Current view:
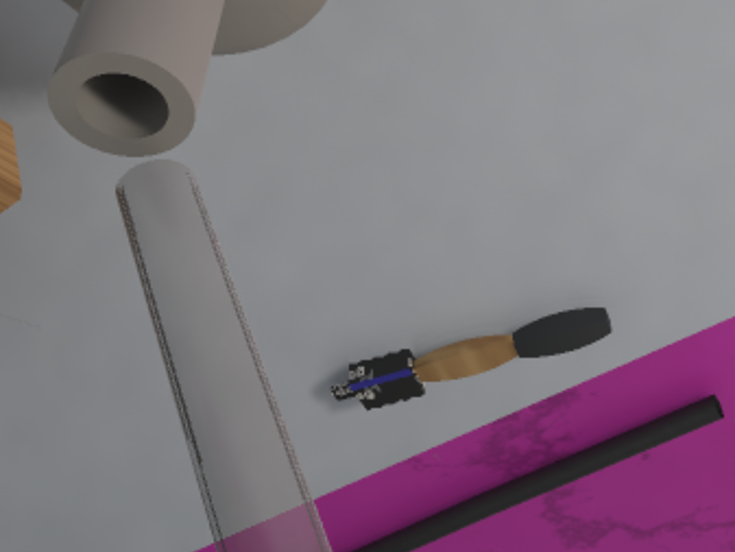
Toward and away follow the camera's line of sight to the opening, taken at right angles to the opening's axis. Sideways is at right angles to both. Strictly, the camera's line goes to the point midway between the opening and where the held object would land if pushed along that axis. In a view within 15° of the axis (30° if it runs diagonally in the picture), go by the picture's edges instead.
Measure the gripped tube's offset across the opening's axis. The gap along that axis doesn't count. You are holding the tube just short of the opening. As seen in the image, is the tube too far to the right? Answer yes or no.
Yes
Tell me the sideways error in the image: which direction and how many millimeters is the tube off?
Right, 5.2 mm
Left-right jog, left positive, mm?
5.2 mm
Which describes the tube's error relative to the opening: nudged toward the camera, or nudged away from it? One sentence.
It's nudged away from the camera.
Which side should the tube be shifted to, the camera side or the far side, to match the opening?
The camera side, 8.7 mm.
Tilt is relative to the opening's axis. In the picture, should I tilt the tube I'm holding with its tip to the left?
No
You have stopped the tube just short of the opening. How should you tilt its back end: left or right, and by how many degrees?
Left, 18°
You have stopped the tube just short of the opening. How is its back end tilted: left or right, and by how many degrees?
Right, 18°
